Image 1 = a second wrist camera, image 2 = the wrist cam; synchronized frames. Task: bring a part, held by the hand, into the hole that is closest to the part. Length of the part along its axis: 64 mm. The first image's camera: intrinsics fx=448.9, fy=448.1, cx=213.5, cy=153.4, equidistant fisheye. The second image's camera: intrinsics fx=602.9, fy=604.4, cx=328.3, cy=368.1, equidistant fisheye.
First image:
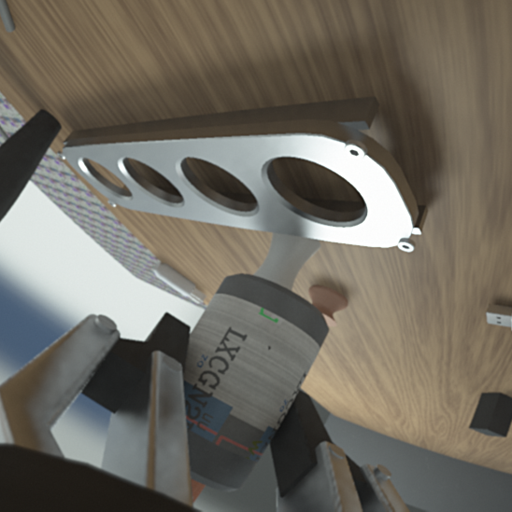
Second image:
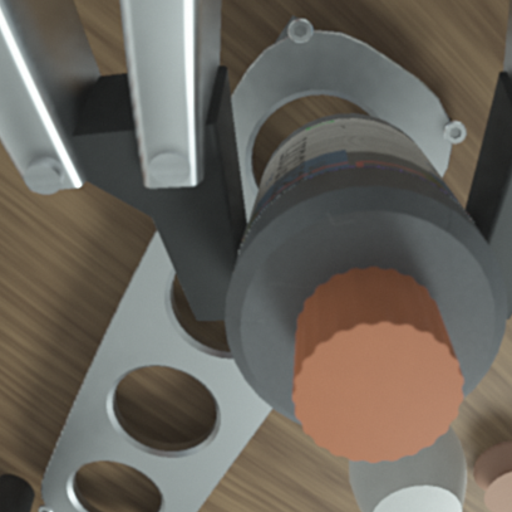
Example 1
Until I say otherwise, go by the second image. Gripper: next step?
Move the part 4.6 mm left and 2.5 mm down in the image. Then slide it straight in.
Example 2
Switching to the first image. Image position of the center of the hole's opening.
(313, 194)
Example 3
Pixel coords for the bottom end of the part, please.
(278, 301)
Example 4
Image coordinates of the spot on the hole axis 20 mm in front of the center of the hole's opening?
(285, 249)
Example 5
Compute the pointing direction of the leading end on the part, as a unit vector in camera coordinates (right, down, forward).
[0.50, -0.73, 0.46]
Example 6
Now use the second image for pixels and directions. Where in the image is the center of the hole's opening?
(319, 163)
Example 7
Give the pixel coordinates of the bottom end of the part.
(348, 196)
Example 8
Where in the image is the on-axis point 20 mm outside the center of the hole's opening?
(321, 186)
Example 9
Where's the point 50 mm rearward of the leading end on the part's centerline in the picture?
(368, 326)
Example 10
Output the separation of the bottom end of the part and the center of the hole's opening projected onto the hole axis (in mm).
35.1 mm
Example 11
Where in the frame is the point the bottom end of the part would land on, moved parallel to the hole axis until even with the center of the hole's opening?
(338, 153)
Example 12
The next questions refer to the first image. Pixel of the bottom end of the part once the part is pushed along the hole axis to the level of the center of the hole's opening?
(328, 200)
